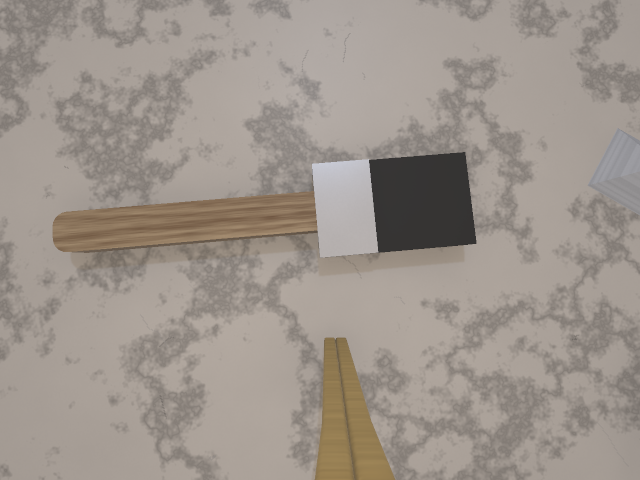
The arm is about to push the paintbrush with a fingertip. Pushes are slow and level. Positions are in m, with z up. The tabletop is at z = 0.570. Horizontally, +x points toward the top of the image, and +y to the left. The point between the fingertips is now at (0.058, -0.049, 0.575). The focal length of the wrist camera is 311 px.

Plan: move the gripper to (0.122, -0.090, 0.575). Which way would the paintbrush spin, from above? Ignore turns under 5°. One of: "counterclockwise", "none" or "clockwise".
counterclockwise

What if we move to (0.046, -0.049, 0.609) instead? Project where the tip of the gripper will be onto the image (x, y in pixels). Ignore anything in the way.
(341, 410)

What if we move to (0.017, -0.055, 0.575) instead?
(347, 442)

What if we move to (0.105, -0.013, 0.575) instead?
(256, 246)
